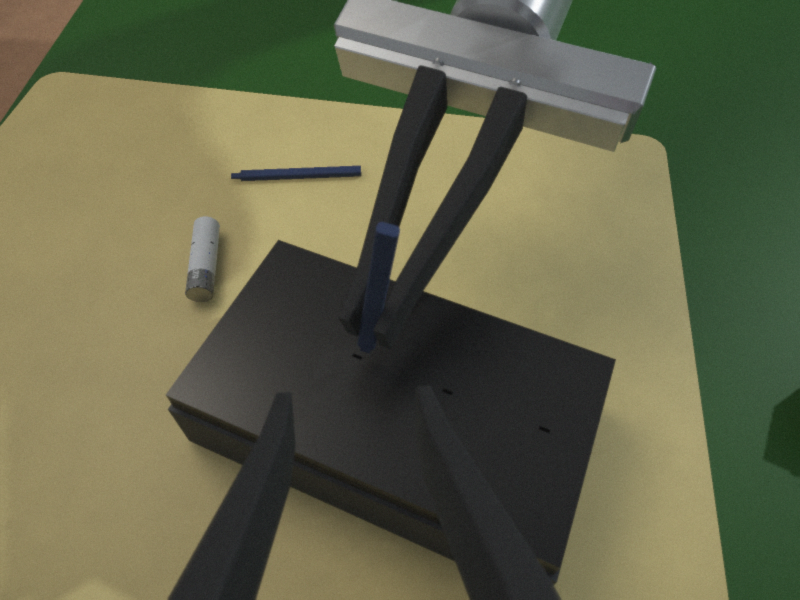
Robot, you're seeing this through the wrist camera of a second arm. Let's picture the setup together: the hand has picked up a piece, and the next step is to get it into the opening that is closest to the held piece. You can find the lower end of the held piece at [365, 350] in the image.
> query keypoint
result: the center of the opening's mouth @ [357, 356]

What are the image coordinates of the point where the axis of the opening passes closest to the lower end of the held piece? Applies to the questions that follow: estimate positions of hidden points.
[356, 348]
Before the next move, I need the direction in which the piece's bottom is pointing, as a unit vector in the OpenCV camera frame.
[-0.13, 0.53, 0.84]
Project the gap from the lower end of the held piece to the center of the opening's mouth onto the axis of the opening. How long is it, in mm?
7 mm
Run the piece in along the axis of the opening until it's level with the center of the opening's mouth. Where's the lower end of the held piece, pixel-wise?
[365, 359]
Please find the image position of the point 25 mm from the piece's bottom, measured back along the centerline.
[370, 320]
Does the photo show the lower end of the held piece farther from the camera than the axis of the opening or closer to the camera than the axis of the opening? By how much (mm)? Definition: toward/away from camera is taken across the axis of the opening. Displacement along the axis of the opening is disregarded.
2 mm closer
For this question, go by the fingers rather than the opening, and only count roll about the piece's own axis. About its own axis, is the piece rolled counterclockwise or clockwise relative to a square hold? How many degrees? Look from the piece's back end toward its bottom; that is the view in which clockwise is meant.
Can't tell exactly from this view: probably between 6° counterclockwise and 34° counterclockwise. A closer look or another angle would help.
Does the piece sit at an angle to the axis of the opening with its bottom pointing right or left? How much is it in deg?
7° left
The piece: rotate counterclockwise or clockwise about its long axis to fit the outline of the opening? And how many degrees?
Can't tell exactly from this view: probably between 23° clockwise and 6° counterclockwise. I'd look again from closer, or from another side.
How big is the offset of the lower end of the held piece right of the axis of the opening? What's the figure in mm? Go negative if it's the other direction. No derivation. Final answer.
4
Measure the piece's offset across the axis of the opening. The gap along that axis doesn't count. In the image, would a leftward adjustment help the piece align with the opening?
Yes
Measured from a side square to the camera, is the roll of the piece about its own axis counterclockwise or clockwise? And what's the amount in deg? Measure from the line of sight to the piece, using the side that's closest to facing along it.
Hard to tell from this view: probably between 30° clockwise and 2° clockwise. I'd look again from closer, or from another side.
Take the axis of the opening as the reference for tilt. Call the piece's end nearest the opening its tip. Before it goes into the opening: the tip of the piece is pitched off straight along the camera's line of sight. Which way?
Away from the lens
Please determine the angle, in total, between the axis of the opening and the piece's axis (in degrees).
8
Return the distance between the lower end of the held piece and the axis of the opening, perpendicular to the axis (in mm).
4
